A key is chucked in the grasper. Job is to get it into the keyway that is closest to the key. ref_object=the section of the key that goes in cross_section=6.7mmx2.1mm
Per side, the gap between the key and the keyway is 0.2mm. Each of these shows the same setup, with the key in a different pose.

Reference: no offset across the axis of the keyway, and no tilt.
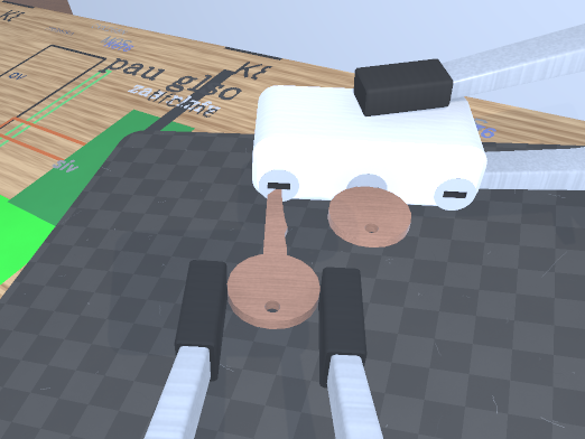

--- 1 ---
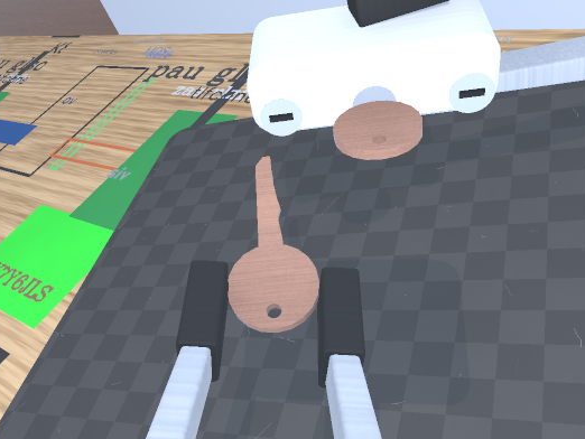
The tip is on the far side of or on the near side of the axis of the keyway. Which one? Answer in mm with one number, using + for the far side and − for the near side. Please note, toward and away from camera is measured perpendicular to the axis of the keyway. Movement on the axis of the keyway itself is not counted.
6.9
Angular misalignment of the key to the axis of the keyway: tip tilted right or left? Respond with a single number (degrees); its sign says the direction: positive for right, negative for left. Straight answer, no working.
-6
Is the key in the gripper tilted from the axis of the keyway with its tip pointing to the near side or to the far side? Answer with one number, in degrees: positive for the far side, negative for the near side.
-19
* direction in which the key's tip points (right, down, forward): [-0.04, -0.90, 0.44]

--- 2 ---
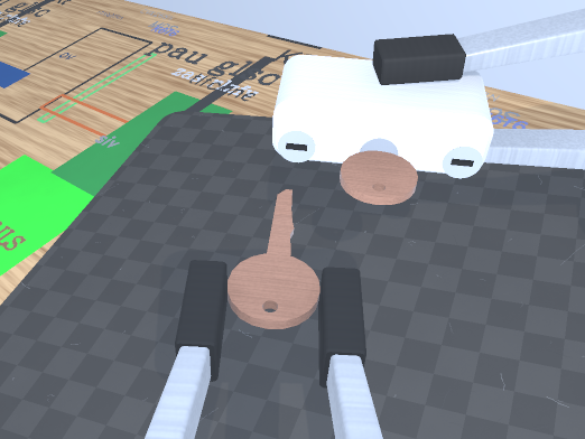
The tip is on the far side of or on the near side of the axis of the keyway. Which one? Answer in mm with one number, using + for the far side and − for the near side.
0.1
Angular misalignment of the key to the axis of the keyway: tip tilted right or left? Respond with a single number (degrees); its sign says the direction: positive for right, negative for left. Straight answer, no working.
0
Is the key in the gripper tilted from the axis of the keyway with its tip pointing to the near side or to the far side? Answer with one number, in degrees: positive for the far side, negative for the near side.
0
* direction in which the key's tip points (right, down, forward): [0.13, -0.70, 0.70]
